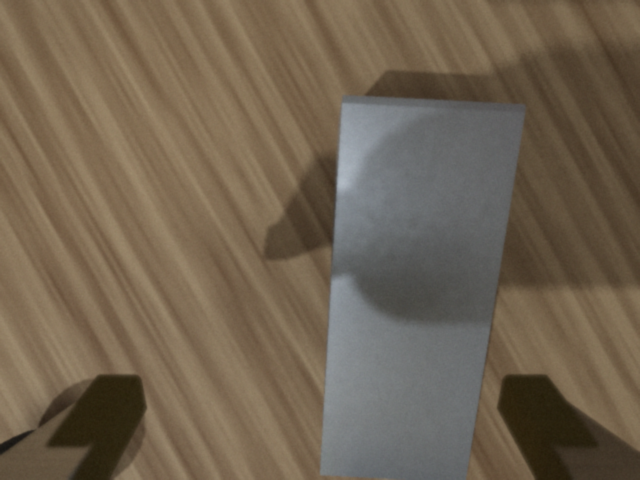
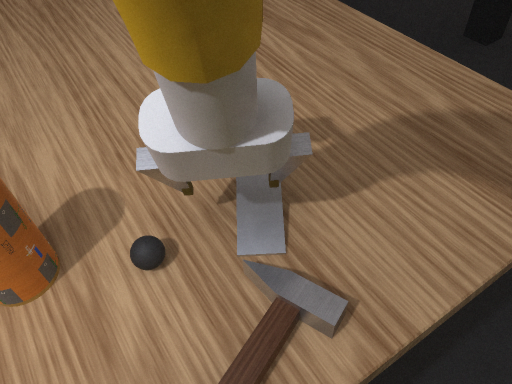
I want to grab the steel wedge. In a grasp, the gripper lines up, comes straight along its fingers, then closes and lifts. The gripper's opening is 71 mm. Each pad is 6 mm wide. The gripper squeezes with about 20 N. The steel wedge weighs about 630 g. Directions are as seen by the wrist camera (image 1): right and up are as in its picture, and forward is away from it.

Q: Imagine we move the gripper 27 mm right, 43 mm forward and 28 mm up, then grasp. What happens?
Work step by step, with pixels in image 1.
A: Open fingertips: (293, 248) and (525, 248)
Their height above the table: 6 mm
Way in: clear.
The fingers overlap it by 14 mm from their tips.
Width at the pads: 46 mm
Once gripped, the pads press on it head-on.
Weight: about 630 g
Center of mass: (409, 257)
The pads can hold that.
Answer: It's held firmly, and lifts cleanly.
